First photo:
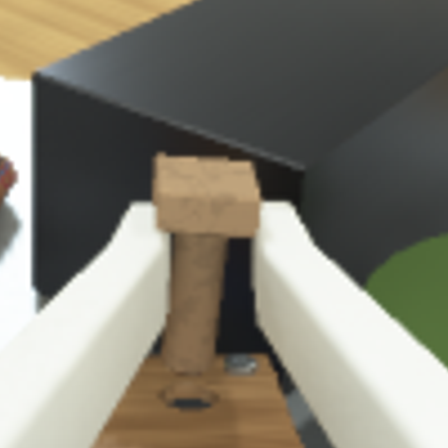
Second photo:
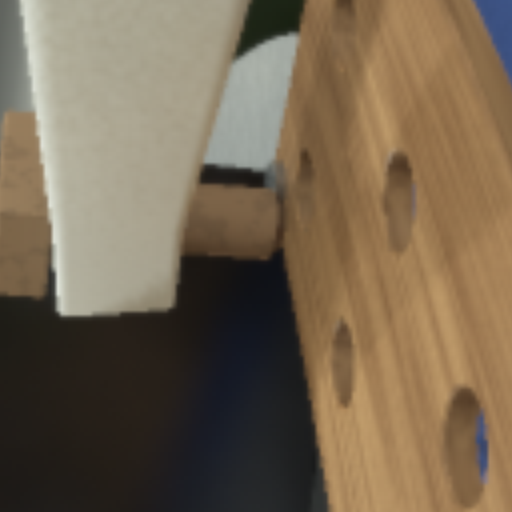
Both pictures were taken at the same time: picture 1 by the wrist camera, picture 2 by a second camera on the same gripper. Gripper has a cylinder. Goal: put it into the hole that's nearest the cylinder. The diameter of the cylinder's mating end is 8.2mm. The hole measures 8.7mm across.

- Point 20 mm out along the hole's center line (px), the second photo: (127, 191)
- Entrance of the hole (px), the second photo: (304, 190)
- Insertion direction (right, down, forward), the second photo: [1.00, -0.01, 0.06]
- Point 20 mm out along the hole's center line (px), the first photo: (193, 276)
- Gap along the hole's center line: 1.9 mm
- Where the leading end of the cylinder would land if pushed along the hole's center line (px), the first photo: (186, 377)
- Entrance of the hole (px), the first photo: (189, 395)
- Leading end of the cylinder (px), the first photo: (186, 367)
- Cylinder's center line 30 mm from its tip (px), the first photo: (205, 193)
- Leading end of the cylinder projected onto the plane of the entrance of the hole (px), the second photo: (296, 225)

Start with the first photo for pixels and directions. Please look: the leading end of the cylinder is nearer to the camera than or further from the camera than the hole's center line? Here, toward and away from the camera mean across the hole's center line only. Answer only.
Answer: Further
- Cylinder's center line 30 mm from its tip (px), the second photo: (21, 204)

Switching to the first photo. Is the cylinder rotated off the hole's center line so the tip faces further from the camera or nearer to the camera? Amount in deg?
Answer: Further, 4°

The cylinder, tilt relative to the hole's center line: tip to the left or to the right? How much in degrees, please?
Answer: Left, 4°

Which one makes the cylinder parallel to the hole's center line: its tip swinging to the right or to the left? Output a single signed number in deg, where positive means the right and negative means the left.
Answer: 4
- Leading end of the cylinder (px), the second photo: (280, 225)
